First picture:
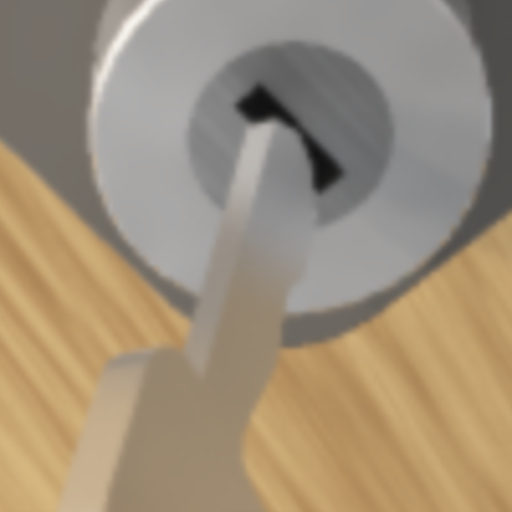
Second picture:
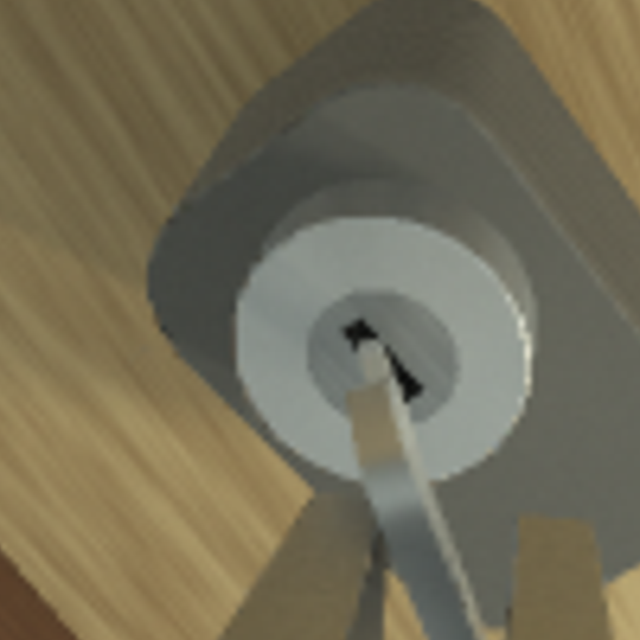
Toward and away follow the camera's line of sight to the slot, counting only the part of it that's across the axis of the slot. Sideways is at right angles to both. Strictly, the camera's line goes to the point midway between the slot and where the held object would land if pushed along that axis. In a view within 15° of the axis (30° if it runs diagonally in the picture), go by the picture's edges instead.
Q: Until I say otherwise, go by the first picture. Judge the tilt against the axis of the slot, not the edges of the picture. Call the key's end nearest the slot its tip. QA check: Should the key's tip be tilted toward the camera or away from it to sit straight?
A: The tip should be tilted 8° away from the camera.
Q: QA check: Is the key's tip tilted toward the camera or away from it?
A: The tip is tilted 8° toward the camera.
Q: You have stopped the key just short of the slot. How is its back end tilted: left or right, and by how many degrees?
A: Left, 12°
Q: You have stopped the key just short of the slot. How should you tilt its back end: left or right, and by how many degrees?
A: Right, 12°
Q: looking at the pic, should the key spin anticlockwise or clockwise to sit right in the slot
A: anticlockwise
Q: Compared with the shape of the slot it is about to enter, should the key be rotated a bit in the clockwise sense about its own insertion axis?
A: No
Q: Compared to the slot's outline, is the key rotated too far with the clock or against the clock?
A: with
